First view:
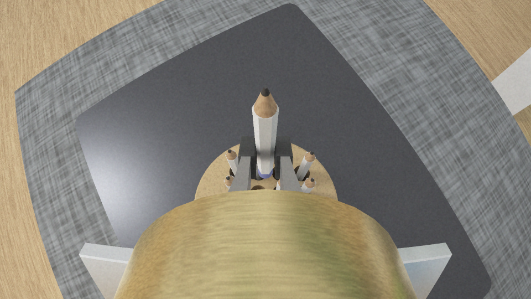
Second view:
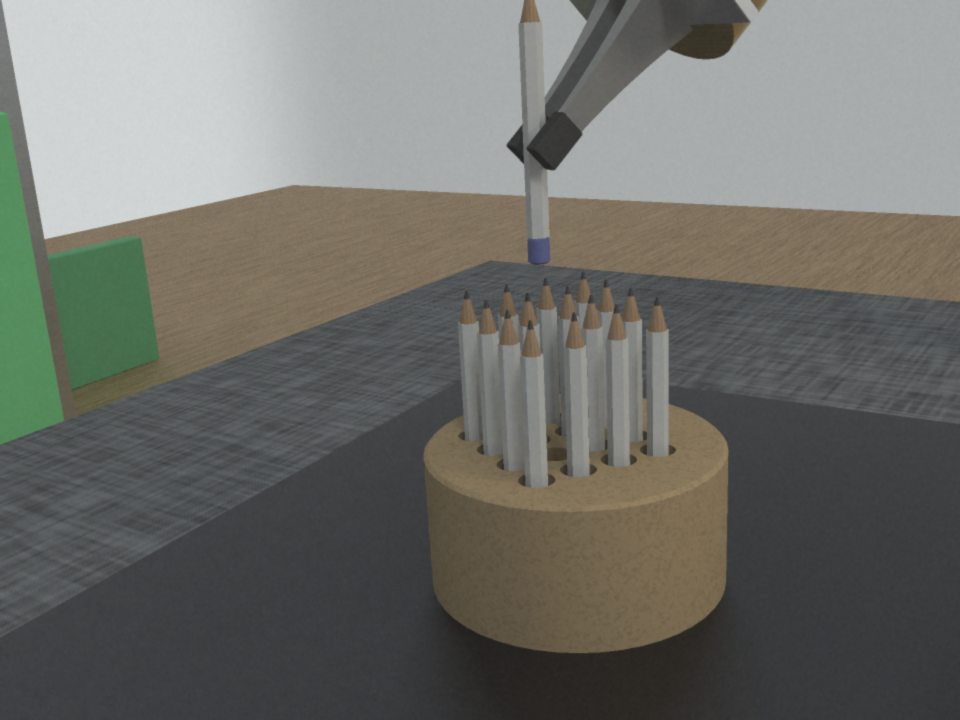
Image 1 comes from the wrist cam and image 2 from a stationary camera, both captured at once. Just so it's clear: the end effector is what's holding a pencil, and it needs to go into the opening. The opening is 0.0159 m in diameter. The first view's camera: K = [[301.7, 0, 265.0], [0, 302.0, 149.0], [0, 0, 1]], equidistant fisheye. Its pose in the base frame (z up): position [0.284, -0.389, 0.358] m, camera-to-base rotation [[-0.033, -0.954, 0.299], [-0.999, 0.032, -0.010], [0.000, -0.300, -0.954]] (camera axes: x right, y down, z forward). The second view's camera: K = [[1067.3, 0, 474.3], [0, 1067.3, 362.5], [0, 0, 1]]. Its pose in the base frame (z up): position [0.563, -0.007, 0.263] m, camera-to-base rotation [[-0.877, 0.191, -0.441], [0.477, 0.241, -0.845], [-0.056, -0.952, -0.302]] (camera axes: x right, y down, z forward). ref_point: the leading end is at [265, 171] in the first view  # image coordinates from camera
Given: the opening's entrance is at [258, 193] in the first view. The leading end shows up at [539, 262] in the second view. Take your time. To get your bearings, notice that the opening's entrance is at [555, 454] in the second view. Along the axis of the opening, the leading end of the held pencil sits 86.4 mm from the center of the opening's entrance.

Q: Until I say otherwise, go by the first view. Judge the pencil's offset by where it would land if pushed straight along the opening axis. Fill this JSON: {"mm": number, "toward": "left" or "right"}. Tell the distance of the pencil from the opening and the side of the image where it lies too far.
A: {"mm": 6.7, "toward": "right"}
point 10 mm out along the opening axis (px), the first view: [258, 191]
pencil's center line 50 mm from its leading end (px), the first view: [265, 149]
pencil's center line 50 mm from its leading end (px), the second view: [534, 144]
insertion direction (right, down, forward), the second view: [0.06, 0.95, 0.30]
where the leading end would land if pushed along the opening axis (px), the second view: [546, 449]
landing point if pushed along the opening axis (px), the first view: [265, 192]
